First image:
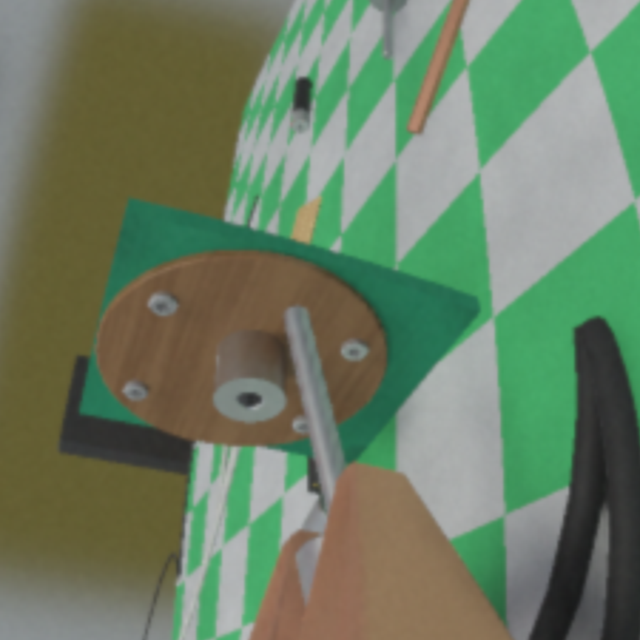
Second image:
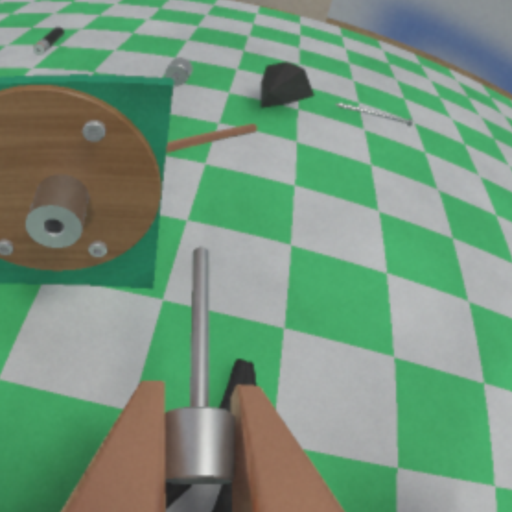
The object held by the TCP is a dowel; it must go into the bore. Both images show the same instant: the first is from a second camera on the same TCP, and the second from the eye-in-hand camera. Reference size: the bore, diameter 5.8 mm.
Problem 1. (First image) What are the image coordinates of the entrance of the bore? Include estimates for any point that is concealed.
(249, 400)
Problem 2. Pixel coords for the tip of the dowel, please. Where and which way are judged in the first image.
(295, 311)
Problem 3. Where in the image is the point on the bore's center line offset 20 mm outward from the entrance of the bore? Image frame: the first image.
(247, 475)
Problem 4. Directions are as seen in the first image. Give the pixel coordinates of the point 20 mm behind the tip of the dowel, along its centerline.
(317, 406)
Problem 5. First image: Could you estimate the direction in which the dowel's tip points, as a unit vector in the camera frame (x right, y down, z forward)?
[-0.21, -0.89, 0.40]
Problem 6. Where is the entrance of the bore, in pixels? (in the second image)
(53, 227)
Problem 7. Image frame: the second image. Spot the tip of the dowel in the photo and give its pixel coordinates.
(201, 250)
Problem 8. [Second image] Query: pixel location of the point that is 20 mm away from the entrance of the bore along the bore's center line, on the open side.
(40, 279)
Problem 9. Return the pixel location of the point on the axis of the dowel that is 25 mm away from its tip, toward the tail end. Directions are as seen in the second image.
(200, 337)
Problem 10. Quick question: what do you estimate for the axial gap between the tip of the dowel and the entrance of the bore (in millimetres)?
11.2
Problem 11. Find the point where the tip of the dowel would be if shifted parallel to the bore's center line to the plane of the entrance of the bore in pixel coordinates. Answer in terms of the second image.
(200, 222)
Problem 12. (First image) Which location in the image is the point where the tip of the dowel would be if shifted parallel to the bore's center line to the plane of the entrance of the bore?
(294, 269)
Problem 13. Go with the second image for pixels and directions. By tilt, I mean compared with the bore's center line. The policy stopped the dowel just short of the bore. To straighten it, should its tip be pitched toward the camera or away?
Its tip should be pitched away from the camera.
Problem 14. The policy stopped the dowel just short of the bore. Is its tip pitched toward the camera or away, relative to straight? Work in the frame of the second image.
Its tip is pitched toward the camera.
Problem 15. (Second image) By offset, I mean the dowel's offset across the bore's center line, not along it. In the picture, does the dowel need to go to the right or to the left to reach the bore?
It needs to go to the left.
